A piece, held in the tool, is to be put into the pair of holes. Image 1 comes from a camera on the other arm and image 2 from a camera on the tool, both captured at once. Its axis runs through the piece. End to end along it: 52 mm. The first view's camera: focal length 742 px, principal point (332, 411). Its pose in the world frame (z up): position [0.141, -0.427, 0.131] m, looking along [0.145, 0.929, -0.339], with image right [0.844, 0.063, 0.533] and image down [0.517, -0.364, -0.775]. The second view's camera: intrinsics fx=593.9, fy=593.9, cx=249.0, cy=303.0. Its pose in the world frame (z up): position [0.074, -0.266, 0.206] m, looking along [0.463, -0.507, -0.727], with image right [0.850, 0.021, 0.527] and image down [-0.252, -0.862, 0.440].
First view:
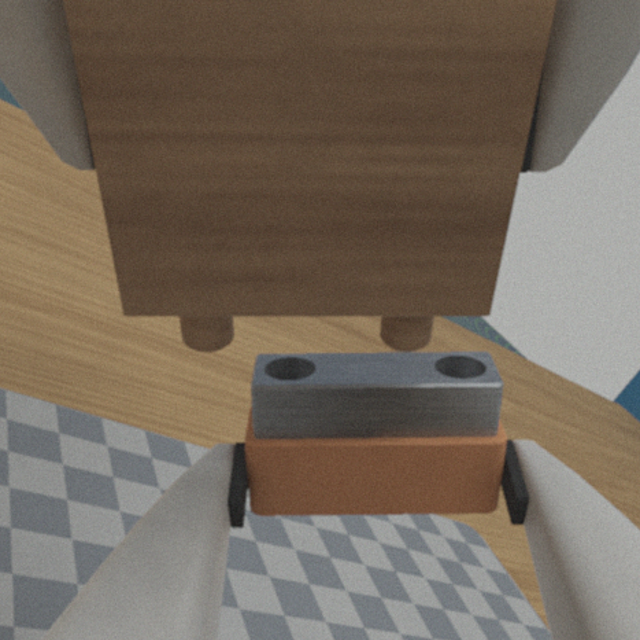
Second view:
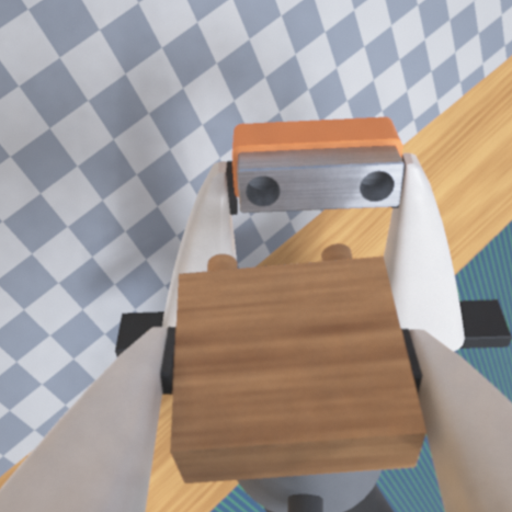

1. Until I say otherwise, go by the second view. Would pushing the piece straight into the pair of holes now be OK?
Not yet. Tilt the piece's rear end 12 deg toward the camera, pivoting on its leading end. Twist it 2 deg clockwise, as seen from its rear end. Shift the piece 11.4 mm right and 11.0 mm toward the camera. Then guide it straight in.

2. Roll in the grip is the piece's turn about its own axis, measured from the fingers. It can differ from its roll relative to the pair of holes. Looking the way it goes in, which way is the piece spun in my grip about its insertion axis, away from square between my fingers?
Counterclockwise
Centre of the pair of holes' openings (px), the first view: (375, 367)
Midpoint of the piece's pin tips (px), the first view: (307, 339)
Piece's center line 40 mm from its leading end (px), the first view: (310, 24)
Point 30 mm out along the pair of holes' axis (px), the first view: (380, 175)
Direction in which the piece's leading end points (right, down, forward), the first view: [-0.03, 0.74, 0.67]
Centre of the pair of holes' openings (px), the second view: (319, 189)
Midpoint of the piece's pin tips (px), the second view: (278, 257)
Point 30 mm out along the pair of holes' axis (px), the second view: (332, 261)
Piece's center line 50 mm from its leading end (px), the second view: (297, 453)
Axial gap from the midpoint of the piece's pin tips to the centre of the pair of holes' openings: 10.6 mm
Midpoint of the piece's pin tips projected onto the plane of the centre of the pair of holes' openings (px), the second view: (277, 233)
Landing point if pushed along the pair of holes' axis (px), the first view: (309, 405)
